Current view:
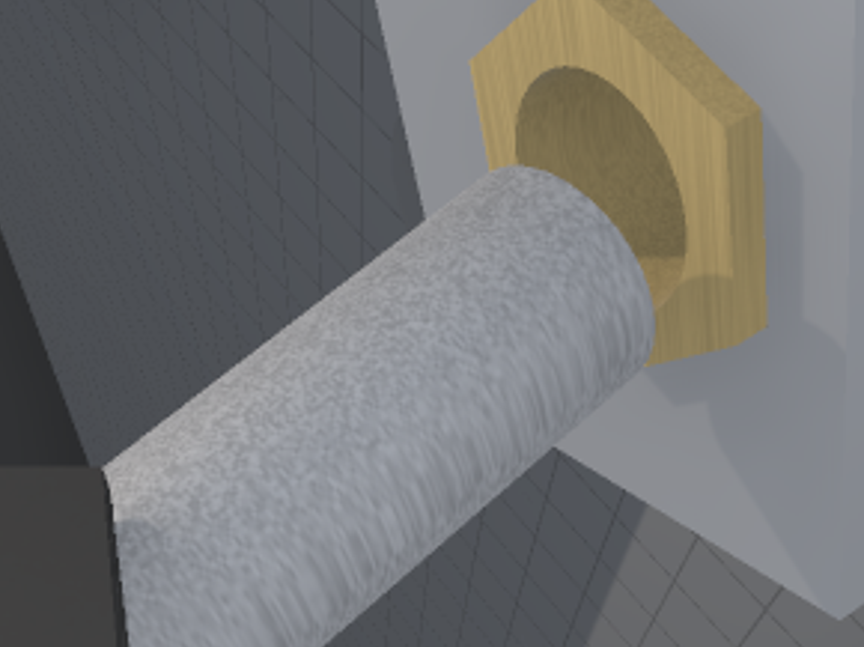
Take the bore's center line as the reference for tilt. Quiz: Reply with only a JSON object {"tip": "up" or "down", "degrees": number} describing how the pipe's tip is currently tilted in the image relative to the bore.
{"tip": "up", "degrees": 8}
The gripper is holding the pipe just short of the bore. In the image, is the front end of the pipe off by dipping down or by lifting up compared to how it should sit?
up
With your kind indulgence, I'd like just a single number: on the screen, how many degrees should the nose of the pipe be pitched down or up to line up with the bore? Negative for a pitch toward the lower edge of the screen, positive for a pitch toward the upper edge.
-8°
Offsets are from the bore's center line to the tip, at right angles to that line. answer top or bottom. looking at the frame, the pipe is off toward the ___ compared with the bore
bottom
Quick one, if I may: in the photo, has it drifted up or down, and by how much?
Down, 5.2 mm
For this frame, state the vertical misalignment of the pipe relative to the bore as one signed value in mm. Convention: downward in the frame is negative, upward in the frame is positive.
-5.2 mm
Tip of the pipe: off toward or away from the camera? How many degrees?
Away, 5°
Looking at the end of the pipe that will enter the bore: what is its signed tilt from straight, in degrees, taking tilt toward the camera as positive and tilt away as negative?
-5°
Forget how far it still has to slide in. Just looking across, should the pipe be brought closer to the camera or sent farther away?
farther away
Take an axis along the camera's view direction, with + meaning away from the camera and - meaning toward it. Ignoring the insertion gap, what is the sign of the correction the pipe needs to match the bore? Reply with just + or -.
+
